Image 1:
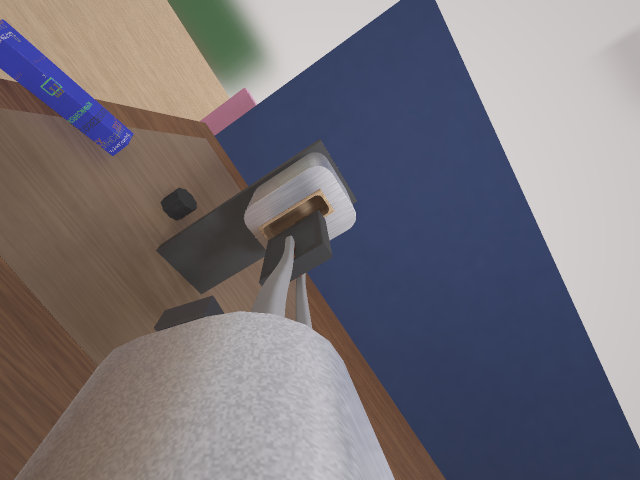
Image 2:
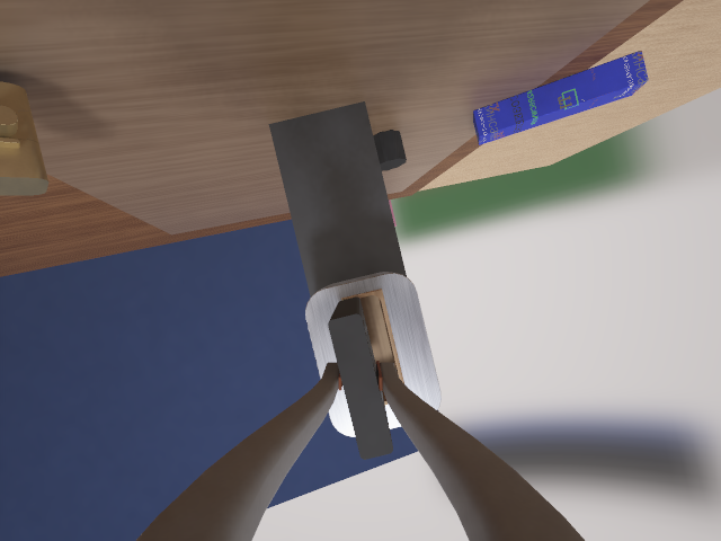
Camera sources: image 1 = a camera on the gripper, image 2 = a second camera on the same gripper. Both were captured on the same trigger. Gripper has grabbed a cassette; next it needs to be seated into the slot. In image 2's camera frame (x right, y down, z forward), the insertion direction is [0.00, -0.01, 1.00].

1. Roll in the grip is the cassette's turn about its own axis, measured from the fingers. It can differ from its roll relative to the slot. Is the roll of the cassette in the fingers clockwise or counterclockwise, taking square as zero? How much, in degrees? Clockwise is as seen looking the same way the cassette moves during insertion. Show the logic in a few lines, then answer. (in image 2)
Across its leading end, its midline runs from [348, 348] to [370, 342]
Square in the fingers, that would run from [348, 345] to [371, 345]
So it's rolled about 14° counterclockwise
So: counterclockwise, 14°
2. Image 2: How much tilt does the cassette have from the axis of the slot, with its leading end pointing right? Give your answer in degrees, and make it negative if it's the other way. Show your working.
Leading end at [359, 345]
30 mm back along its center line: [360, 366]
If it were straight, that would be at [359, 365]
The difference has a component of 0.4 px right
At about 2.85 px/mm, that's 0.4 / 2.85 = 0.1 mm
Its rear end leans asin(0.1 / 30) = 0° that way
So: 0
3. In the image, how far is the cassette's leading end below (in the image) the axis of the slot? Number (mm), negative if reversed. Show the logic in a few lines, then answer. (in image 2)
Leading end at [359, 345], slot at [374, 349]
Gap along the axis ≈ 2.3 mm
Pushed straight in, it lands at [359, 344]
Its miss has a component of 4.7 px up in the image
Scale that way ≈ 2.23 px/mm
Offset = 4.7 / 2.23 = 2.1 mm
So: -2.1
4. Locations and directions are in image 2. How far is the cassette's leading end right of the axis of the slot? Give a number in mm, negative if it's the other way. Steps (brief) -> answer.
Leading end at [359, 345], slot at [374, 349]
Gap along the axis ≈ 2.3 mm
Pushed straight in, it lands at [359, 344]
Its miss has a component of 15.2 px left
Scale that way ≈ 2.24 px/mm
Offset = 15.2 / 2.24 = 6.8 mm
So: -6.8
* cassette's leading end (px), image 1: [296, 231]
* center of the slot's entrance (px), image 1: [295, 220]
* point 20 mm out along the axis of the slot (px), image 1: [295, 232]
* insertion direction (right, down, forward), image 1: [-0.05, -0.45, 0.89]
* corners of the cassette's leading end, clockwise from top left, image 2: [337, 301], [359, 296], [382, 389], [360, 394]
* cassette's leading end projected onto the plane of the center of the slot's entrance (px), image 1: [296, 229]
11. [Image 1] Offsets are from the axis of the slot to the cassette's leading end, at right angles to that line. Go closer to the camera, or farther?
Closer.
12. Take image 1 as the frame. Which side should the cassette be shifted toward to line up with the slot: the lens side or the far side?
the lens side
